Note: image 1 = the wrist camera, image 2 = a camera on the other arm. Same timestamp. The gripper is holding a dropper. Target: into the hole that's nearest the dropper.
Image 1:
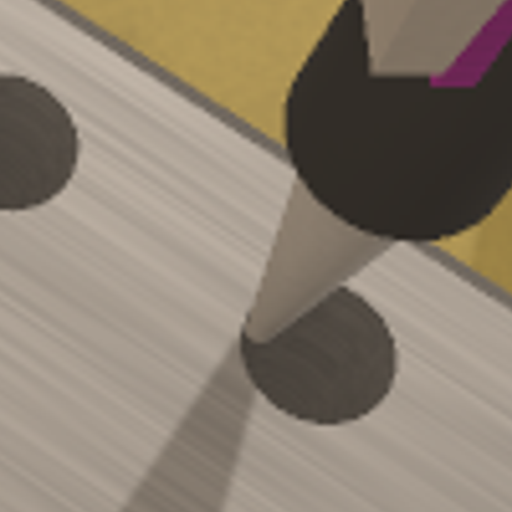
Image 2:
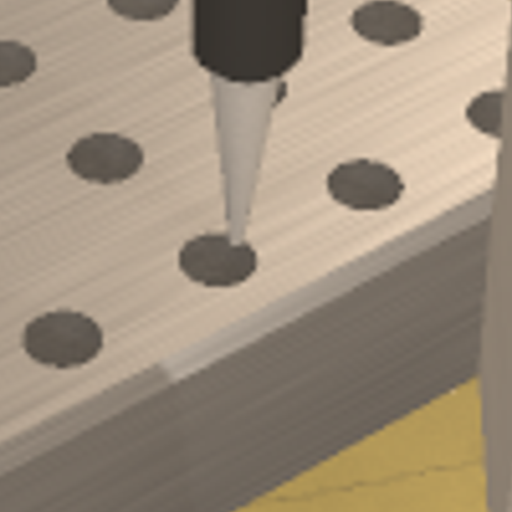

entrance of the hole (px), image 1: [318, 351]
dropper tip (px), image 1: [259, 329]
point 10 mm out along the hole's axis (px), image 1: [372, 281]
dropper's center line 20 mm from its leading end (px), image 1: [367, 180]
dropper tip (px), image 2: [236, 241]
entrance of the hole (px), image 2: [218, 259]
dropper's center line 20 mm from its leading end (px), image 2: [244, 89]
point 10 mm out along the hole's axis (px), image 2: [221, 185]
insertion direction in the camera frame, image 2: [0.00, 0.64, 0.77]
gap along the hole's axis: 0.2 mm
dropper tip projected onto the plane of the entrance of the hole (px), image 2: [236, 242]
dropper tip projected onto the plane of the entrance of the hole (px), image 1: [258, 330]
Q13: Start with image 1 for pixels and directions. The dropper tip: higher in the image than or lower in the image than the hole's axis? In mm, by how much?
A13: 1.2 mm higher
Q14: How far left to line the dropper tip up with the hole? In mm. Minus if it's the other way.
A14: -3.0
